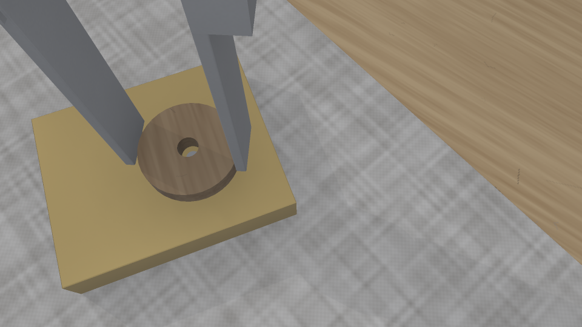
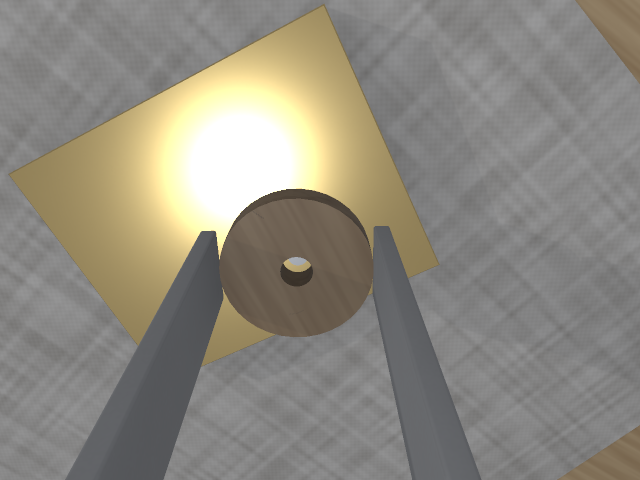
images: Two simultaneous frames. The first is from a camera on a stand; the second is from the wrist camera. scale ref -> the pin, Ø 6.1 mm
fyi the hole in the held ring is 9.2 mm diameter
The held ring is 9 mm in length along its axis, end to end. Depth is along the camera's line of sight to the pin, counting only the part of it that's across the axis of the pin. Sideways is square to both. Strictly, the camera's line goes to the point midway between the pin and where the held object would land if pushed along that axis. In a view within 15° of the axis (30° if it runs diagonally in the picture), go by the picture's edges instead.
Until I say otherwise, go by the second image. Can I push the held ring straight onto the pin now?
Yes. It's lined up and straight, so guide it straight on.
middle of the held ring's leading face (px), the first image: [192, 155]
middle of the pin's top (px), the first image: [193, 157]
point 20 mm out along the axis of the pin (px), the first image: [182, 137]
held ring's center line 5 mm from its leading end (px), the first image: [189, 151]
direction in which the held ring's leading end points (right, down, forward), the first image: [0.01, 0.38, 0.92]
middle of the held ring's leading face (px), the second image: [297, 258]
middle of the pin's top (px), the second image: [297, 256]
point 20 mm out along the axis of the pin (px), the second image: [295, 288]
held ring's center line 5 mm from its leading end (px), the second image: [297, 265]
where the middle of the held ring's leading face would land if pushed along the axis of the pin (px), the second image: [297, 255]
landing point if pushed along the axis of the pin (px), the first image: [193, 157]
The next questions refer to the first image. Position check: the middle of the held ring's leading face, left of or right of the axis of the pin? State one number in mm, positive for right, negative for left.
+0.1
